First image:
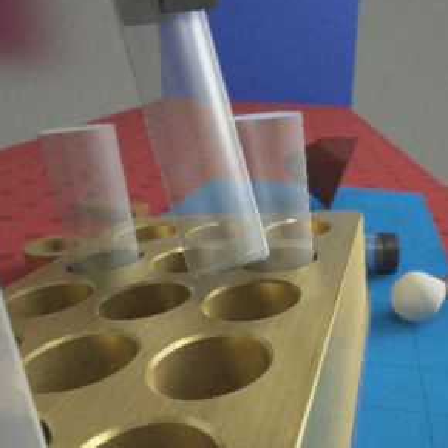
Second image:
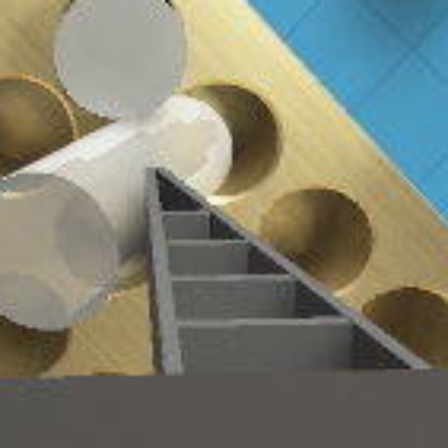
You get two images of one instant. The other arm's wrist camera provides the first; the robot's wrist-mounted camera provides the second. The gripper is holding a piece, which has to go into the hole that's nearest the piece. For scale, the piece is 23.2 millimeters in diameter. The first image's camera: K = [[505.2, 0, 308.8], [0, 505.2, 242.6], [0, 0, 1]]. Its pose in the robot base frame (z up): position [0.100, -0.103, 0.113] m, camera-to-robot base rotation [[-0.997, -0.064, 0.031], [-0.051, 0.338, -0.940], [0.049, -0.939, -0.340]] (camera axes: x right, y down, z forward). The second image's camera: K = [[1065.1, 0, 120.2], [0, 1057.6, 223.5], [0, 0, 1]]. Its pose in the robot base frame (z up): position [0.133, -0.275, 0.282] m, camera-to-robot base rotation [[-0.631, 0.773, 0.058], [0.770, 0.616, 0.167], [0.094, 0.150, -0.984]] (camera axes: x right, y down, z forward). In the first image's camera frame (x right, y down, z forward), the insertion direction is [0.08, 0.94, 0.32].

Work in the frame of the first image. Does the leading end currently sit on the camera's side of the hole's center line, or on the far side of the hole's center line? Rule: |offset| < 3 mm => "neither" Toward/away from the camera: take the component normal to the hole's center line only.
Far side
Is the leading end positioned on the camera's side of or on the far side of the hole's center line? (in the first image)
Far side
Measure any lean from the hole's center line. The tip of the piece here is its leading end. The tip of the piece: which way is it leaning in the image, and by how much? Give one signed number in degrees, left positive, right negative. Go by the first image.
-8°
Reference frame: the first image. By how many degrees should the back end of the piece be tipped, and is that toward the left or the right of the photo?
8°, toward the right.
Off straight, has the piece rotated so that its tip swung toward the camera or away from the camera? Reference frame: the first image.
Toward the camera
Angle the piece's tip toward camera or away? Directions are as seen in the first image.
away
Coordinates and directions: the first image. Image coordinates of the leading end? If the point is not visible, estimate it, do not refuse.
(231, 267)
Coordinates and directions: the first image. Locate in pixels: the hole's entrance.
(251, 298)
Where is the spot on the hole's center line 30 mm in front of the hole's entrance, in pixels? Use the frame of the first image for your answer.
(238, 192)
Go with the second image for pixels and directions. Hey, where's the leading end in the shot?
(179, 149)
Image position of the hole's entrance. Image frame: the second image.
(221, 142)
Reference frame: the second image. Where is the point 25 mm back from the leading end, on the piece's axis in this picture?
(149, 171)
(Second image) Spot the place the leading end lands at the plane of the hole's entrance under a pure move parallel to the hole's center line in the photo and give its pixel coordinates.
(178, 144)
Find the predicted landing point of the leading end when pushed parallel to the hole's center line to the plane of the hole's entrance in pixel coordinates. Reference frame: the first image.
(234, 288)
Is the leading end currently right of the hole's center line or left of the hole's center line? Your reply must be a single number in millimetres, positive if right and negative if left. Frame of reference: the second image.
-9.4
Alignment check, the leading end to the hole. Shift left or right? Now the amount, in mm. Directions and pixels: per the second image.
Right, 9.4 mm
